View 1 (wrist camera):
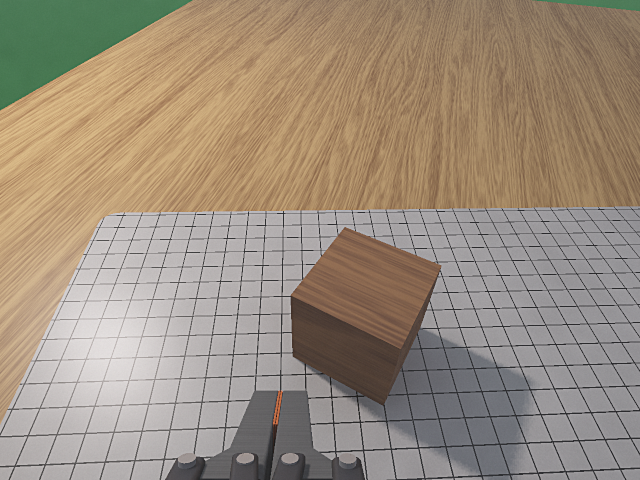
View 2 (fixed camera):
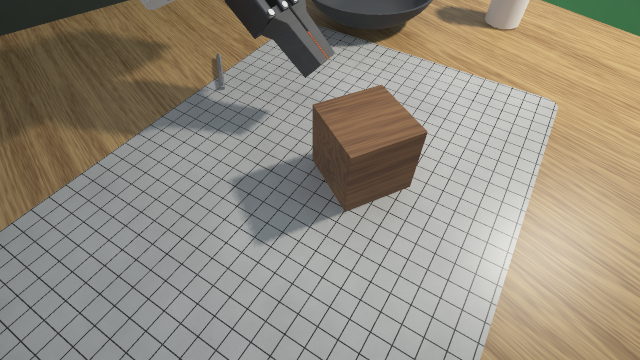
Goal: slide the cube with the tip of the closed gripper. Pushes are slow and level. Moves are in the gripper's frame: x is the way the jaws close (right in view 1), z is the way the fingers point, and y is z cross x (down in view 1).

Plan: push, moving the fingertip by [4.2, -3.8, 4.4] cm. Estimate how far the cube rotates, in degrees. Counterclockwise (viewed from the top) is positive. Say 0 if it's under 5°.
30

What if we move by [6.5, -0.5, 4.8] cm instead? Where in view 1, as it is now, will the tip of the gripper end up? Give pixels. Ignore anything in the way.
[419, 362]

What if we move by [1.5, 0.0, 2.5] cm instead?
[318, 391]

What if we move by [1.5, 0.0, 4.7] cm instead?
[316, 372]
